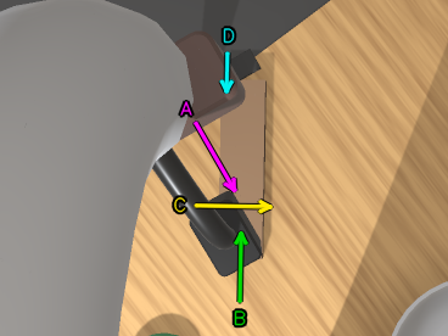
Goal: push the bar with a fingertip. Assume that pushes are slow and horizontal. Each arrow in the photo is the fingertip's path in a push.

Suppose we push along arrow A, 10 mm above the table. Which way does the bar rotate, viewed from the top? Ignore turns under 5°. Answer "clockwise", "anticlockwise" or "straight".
anticlockwise
